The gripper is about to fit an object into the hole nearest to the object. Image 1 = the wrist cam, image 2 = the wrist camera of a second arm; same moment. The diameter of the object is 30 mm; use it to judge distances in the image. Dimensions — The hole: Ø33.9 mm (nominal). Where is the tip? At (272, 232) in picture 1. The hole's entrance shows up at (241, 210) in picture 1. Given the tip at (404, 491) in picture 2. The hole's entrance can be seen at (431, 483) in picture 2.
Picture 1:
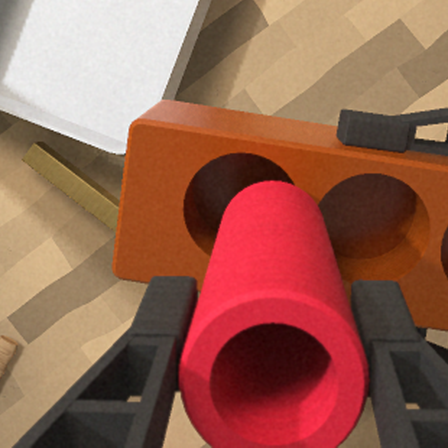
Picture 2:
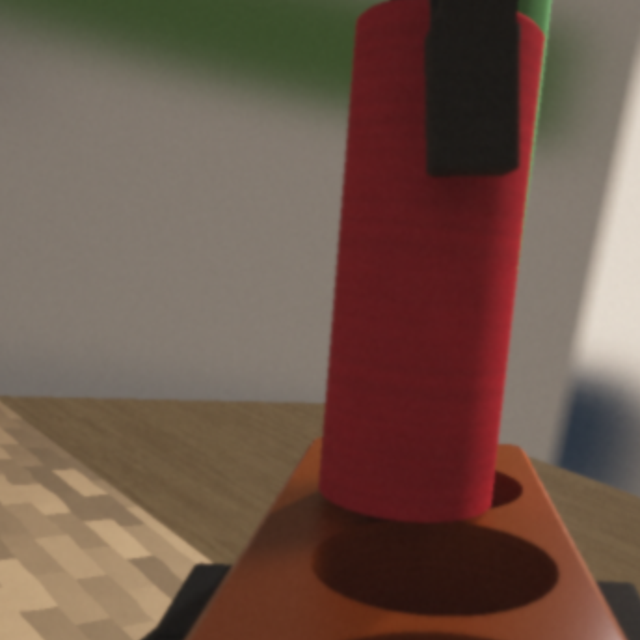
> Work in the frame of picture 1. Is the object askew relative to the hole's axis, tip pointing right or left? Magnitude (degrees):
Left, 0.2 degrees
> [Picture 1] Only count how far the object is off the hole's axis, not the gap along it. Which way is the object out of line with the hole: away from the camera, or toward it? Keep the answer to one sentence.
It is out of line away from the camera.
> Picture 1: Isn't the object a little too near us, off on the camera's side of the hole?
No
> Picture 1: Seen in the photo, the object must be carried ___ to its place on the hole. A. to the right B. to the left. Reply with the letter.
B
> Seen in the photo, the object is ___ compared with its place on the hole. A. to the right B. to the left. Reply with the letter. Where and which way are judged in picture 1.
A
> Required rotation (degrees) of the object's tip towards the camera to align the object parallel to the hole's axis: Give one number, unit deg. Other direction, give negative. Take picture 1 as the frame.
3.5
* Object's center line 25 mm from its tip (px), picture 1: (272, 264)
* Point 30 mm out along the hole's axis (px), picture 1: (234, 252)
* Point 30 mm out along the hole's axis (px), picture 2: (438, 321)
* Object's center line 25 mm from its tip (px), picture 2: (418, 349)
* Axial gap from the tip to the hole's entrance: 1.1 mm
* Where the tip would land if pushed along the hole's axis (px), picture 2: (404, 497)
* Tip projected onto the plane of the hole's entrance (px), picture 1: (272, 231)
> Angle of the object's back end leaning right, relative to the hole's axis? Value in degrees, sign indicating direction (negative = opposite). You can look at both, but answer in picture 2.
3.5
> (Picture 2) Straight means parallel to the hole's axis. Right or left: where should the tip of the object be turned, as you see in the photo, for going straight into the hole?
right
